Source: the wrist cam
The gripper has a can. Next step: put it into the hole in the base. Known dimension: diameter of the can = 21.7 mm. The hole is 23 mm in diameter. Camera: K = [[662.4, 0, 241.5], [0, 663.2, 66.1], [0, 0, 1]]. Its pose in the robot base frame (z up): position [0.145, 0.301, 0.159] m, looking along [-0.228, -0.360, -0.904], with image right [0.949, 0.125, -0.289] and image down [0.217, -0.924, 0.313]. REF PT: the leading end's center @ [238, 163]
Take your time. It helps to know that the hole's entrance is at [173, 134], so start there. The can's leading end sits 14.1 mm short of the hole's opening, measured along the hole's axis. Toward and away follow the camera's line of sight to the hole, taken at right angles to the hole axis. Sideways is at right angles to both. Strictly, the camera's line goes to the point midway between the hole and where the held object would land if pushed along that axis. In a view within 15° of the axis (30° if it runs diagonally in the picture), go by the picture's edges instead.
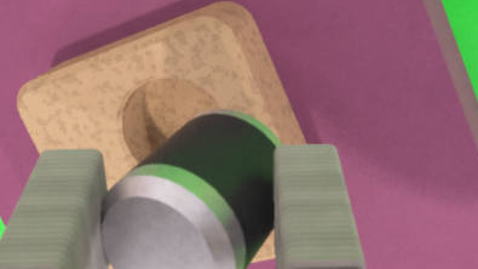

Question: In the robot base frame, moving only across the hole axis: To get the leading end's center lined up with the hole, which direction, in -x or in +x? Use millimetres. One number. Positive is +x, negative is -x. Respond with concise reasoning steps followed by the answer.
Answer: Move right ≈ -12.5 mm, along [0.88, -0.47, 0.00]
Move away from the camera ≈ 13.2 mm, along [-0.47, -0.88, 0.00]
x: -12.5 × 0.88 + 13.2 × -0.47 = -17.2 mm
So: -17.2
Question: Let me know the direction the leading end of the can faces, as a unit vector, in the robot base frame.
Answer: [0.13, 0.06, -0.99]
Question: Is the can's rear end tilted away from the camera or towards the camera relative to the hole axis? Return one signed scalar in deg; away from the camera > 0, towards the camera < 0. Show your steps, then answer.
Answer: Leading end at [238, 163]
20 mm back along its center line: [179, 228]
If it were straight, that would be at [197, 226]
The difference has a component of 13.3 px away from the camera
At about 5.68 px/mm, that's 13.3 / 5.68 = 2.3 mm
Its rear end leans asin(2.3 / 20) = 7° that way, so its leading end points towards the camera
So: 7
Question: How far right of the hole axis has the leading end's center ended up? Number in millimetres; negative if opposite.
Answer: 12.5
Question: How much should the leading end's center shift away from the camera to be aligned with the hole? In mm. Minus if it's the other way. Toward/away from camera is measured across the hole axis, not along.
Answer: 13.2
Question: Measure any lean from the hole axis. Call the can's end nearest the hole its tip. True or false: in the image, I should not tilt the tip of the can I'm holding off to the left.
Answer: False
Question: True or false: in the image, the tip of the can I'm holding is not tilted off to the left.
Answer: True
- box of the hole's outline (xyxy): [120, 79, 228, 186]
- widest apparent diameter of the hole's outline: 117 px
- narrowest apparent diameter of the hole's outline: 98 px
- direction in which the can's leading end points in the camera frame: [0.42, -0.34, 0.84]
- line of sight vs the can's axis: 39°
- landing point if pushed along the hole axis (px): [261, 129]
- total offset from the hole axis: 18.2 mm
